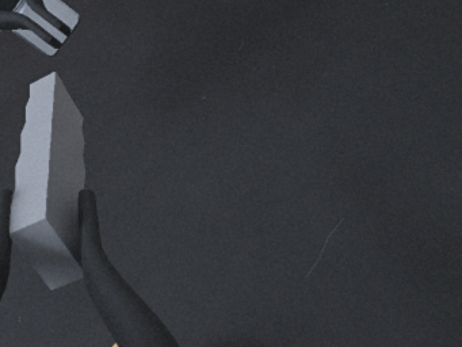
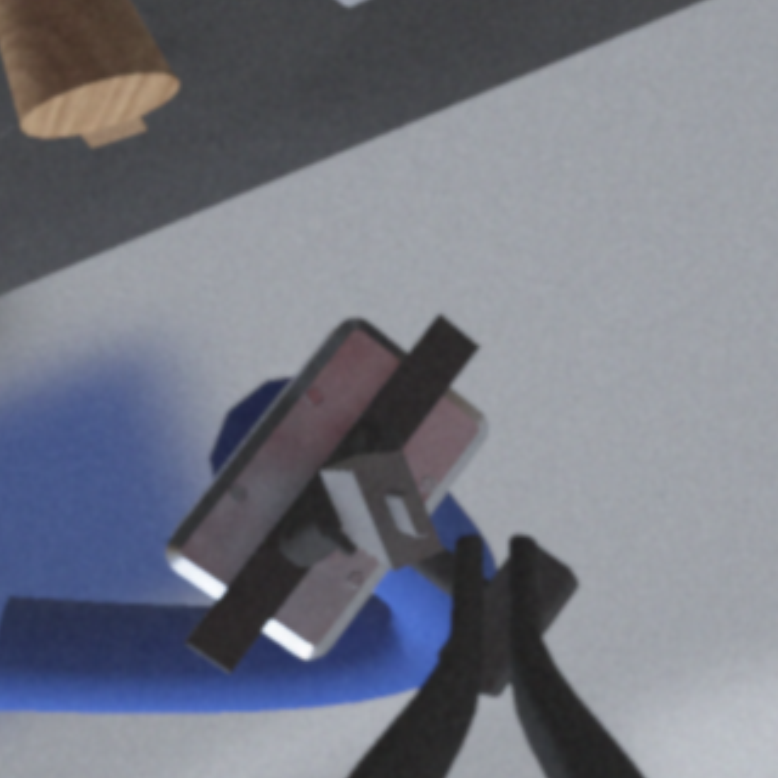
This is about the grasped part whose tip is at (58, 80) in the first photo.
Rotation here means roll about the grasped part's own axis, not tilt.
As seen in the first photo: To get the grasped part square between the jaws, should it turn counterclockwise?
no
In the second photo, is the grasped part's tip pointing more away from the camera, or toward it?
toward
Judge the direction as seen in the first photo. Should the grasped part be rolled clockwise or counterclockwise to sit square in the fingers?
clockwise
